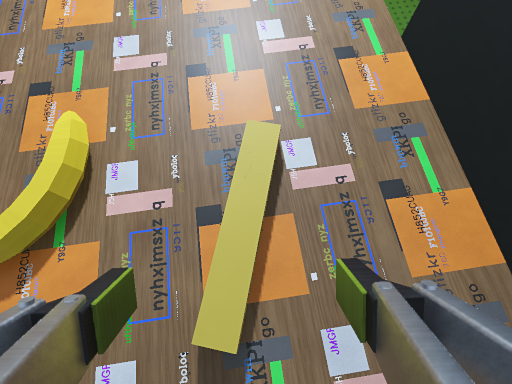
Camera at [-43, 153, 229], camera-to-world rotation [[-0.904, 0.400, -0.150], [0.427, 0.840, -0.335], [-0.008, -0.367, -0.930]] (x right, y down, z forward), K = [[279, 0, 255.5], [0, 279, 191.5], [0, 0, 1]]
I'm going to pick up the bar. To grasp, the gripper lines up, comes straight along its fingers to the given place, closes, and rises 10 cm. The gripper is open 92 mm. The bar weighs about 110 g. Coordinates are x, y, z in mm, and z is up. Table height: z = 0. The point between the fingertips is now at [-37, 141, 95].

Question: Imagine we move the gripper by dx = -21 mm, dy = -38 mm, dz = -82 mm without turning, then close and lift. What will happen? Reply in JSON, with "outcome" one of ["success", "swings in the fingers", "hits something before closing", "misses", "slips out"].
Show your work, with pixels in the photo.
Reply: Open fingertips: [190, 234] and [306, 229]
Their height above the table: 13 mm
Way in: clear.
The fingers overlap it by 18 mm from their tips.
Width at the pads: 34 mm
Once gripped, the pads press on it head-on.
Weight: about 110 g
Center of mass: [243, 222]
The pads can hold that.
Answer: {"outcome": "success"}

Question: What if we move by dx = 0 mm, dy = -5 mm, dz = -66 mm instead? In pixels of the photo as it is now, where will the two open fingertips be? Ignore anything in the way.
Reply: [173, 285] and [307, 279]

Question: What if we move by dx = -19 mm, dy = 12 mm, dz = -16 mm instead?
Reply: [192, 294] and [372, 287]
